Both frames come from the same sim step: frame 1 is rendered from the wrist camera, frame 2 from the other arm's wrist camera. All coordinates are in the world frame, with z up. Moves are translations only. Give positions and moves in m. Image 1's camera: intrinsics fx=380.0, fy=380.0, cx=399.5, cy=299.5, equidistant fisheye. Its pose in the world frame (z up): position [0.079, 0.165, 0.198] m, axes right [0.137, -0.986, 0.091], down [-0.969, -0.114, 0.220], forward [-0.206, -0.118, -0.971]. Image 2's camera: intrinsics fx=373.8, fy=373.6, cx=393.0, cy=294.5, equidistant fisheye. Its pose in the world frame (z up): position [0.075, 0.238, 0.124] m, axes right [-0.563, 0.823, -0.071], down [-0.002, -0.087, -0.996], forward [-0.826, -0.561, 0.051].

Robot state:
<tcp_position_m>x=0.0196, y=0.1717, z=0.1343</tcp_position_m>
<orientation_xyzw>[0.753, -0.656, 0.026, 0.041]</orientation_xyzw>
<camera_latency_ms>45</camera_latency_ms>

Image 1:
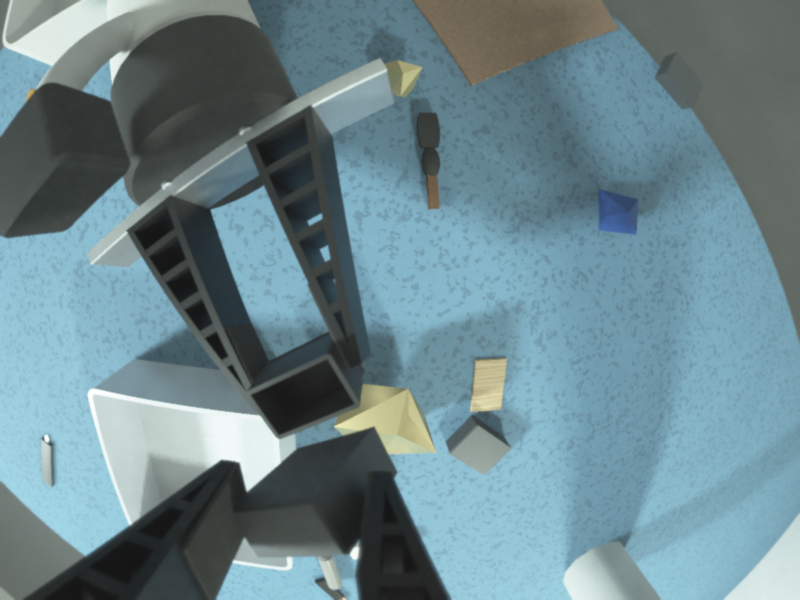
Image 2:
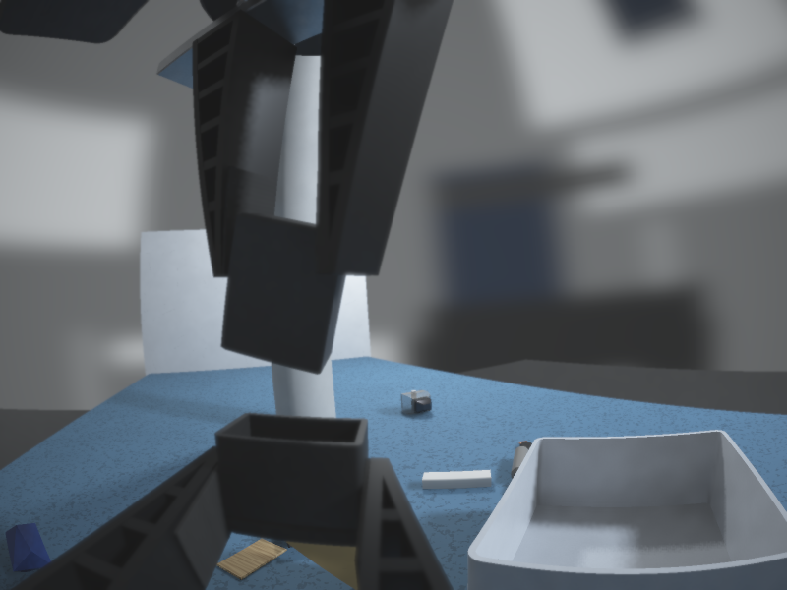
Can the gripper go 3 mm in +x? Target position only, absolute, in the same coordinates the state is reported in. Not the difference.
x=0.0226, y=0.1717, z=0.1343
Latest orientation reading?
[0.753, -0.656, 0.026, 0.041]
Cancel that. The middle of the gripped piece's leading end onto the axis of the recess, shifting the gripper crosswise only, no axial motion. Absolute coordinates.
x=0.0274, y=0.1867, z=0.1337
